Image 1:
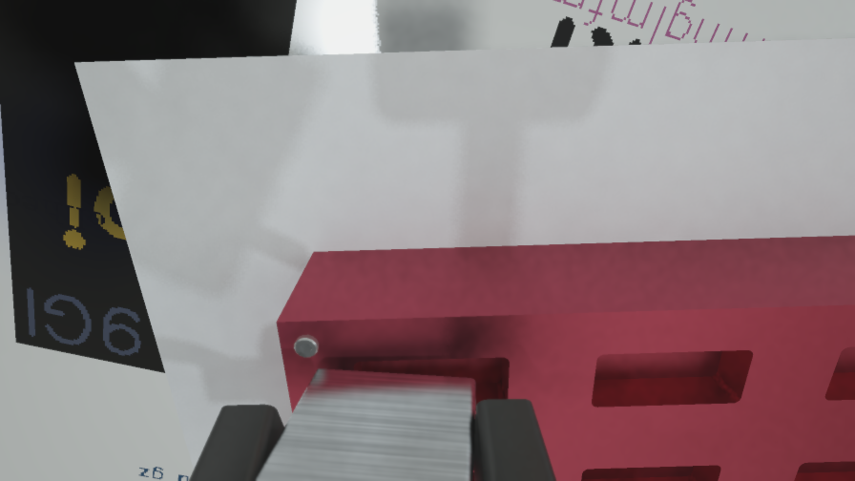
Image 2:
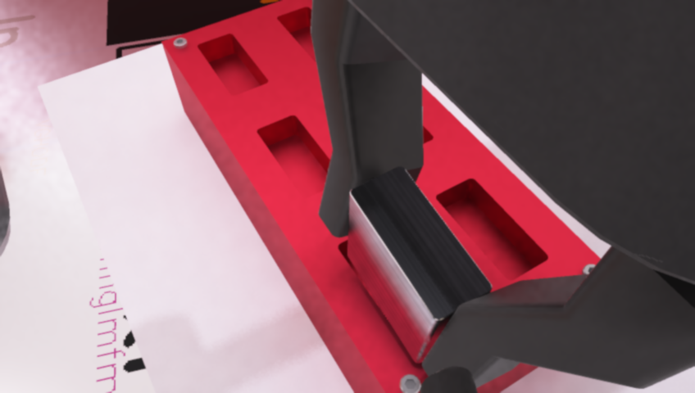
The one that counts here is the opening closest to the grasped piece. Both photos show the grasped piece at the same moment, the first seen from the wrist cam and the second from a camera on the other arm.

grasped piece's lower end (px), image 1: (395,400)
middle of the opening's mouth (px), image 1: (432,386)
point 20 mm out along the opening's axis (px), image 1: (434,463)
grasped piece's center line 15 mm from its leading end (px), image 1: (379,458)
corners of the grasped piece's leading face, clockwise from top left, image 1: (315,367), (476,377), (474,432), (321,421)
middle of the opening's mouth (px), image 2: (391,279)
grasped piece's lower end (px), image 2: (402,293)
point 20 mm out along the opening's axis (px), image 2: (394,235)
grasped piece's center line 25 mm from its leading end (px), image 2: (415,247)
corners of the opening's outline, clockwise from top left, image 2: (335,245), (379,223), (451,316), (404,344)
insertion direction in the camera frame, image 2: [0.02, 0.62, 0.79]
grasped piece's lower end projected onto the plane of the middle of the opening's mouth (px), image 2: (401,305)
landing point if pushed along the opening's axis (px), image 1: (397,380)
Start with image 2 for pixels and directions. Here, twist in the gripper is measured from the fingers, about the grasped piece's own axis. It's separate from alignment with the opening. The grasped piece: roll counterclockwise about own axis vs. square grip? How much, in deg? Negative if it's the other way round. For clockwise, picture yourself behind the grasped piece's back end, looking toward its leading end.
0
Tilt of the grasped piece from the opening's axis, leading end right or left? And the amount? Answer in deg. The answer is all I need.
left, 3°
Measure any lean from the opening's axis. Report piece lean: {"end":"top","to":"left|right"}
{"end":"top","to":"right"}
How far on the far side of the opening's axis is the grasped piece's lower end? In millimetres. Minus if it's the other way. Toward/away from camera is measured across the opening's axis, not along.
-7
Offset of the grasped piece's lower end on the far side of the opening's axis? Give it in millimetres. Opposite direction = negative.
-7
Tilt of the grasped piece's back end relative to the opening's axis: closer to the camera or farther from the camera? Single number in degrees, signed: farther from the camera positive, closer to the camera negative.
-7
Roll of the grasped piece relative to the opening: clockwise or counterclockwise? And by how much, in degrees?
clockwise, 1°
